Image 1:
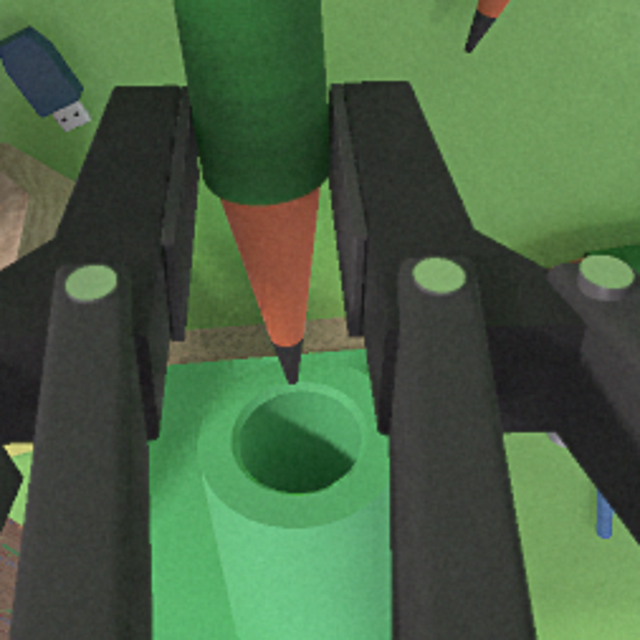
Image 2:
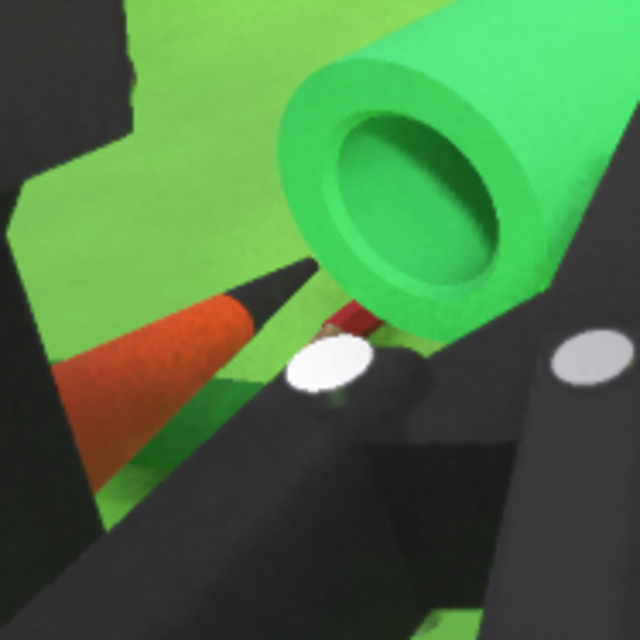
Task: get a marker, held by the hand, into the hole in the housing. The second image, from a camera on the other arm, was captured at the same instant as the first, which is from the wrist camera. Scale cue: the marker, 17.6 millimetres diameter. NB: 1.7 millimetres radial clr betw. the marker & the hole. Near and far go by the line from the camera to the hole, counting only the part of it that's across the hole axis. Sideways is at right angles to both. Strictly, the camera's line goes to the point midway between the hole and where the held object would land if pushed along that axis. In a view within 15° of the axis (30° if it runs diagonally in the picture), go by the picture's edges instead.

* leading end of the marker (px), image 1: (292,380)
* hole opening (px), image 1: (299,434)
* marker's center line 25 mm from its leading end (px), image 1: (278,261)
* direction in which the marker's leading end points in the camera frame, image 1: [0.10, 0.84, 0.53]
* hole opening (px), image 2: (409,207)
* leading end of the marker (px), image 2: (312,264)
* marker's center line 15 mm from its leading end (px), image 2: (191,345)
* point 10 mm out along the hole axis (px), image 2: (344,251)
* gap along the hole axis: 14 mm
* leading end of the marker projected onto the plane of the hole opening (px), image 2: (407,200)
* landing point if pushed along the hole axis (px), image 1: (299,438)
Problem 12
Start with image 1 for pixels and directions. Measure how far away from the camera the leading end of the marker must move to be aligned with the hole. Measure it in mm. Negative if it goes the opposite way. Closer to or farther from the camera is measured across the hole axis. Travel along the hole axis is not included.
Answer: 1
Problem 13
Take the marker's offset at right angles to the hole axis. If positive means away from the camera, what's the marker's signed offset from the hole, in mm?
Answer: -1 mm
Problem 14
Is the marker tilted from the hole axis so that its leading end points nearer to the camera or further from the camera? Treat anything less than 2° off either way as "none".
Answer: none
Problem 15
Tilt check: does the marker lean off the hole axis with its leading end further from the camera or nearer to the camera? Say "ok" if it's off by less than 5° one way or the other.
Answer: ok
